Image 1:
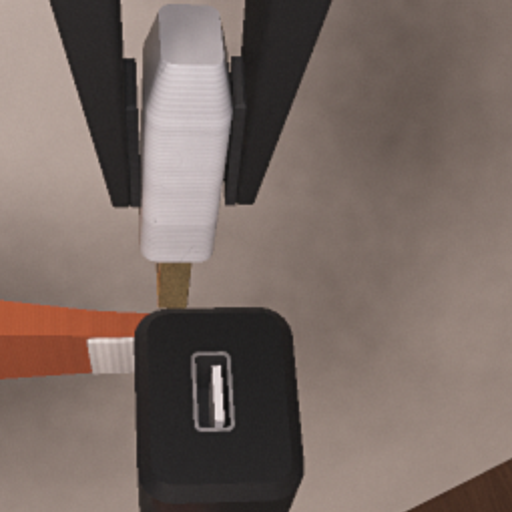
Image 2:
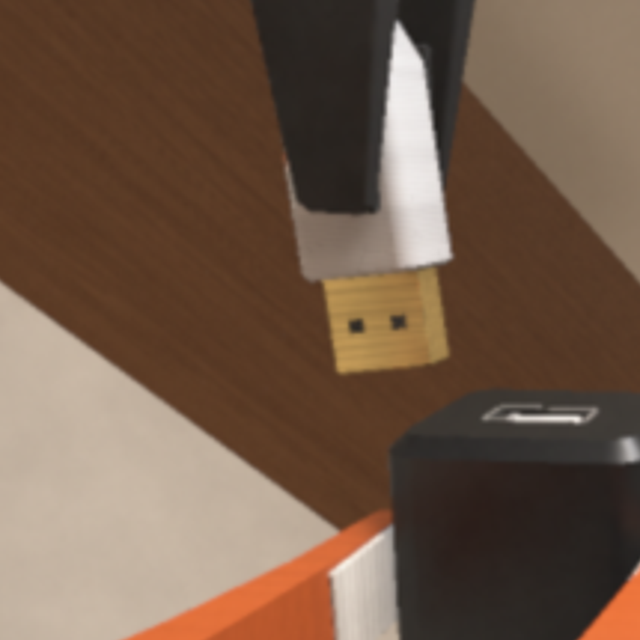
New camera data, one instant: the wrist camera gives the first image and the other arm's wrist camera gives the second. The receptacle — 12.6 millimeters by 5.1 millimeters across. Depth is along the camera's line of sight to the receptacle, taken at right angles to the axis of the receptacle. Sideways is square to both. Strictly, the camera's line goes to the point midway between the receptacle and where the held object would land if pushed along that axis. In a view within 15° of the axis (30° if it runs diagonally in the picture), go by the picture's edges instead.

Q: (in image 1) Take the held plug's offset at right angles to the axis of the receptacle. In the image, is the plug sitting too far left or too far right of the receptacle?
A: Left

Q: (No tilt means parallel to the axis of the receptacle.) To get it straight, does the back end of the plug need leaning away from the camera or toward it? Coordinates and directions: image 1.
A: Toward the camera

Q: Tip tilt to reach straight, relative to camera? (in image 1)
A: 7° away from the camera.

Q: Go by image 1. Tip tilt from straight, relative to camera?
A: 7° toward the camera.

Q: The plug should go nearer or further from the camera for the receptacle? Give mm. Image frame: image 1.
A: Nearer, 15.2 mm.

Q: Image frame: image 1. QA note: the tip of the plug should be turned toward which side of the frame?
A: Right

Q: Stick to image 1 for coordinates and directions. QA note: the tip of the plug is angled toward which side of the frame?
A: Left
